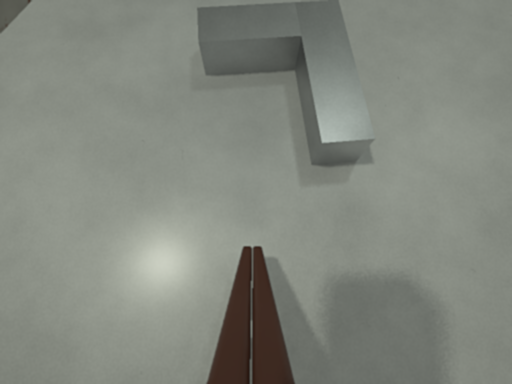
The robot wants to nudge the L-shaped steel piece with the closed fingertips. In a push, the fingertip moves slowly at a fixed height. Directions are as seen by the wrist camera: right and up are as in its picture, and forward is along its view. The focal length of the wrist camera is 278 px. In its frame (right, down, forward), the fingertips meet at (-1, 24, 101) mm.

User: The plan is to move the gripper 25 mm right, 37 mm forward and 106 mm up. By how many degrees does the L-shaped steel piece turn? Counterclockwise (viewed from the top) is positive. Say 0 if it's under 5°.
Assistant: 0

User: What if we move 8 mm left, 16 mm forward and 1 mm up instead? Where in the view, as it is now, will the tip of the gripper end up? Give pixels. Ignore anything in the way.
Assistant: (233, 246)

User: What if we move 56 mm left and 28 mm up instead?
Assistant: (99, 180)

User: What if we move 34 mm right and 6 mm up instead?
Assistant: (346, 242)

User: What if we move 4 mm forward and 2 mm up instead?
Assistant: (252, 250)

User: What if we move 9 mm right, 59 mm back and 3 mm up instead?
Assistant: (308, 332)
